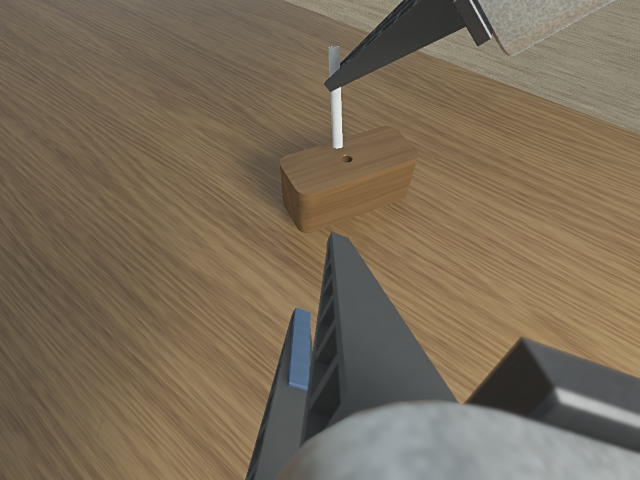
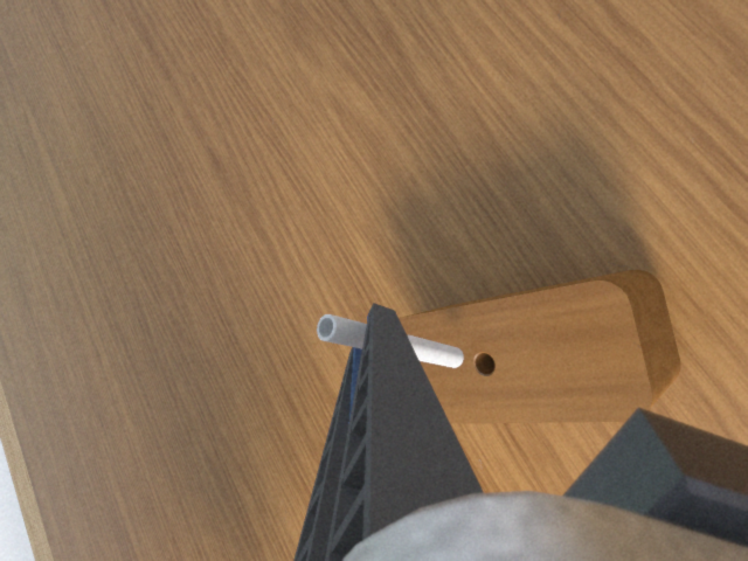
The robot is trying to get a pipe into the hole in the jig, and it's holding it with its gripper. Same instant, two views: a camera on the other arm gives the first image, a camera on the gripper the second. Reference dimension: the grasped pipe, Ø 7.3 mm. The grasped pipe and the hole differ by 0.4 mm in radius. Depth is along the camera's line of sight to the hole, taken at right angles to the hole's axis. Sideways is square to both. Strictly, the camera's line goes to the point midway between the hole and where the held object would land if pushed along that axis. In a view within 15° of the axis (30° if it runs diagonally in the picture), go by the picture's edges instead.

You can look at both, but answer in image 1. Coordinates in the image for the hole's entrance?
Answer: (346, 158)

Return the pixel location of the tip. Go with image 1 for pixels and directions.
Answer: (337, 146)

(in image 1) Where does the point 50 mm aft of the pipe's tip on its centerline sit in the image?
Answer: (334, 73)

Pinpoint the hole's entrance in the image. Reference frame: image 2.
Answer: (484, 364)

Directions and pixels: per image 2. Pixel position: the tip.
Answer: (454, 357)

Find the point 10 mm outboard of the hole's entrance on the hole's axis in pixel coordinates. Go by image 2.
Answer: (470, 370)

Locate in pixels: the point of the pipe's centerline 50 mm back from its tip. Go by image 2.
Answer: (364, 336)

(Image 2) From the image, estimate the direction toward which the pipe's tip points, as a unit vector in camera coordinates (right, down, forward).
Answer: [0.63, 0.23, 0.74]

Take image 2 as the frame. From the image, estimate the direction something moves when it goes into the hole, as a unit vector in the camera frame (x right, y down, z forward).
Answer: [0.65, -0.10, 0.75]

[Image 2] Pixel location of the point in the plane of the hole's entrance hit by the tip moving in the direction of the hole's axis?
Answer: (468, 352)

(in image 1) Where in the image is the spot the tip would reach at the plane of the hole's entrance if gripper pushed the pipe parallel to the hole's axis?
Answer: (336, 156)

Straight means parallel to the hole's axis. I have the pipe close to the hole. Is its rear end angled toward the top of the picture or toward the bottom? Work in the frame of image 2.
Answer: Top

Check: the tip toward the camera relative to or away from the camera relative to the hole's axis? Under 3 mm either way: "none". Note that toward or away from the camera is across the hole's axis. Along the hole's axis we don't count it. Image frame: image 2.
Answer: Away

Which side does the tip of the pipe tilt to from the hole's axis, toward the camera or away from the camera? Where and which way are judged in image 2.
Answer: Away

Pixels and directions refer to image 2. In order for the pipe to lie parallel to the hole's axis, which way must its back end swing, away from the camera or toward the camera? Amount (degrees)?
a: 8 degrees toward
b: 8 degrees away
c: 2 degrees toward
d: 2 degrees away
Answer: b

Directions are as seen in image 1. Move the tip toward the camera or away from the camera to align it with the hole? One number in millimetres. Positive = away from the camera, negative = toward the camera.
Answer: -1.4

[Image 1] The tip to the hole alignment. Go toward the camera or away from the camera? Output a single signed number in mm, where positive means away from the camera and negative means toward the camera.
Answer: -1.4
